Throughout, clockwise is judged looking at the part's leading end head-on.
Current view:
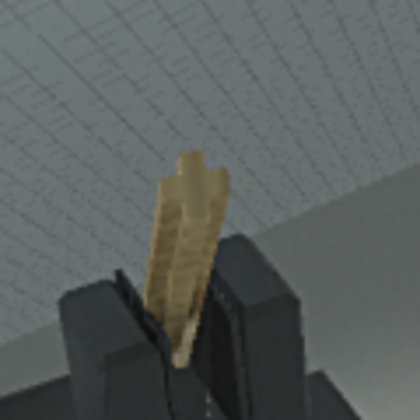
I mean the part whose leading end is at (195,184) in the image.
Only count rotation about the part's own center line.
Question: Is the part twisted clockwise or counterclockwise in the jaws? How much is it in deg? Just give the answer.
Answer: clockwise, 12 degrees
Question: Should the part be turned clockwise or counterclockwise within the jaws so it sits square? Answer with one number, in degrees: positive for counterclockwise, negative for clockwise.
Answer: 12
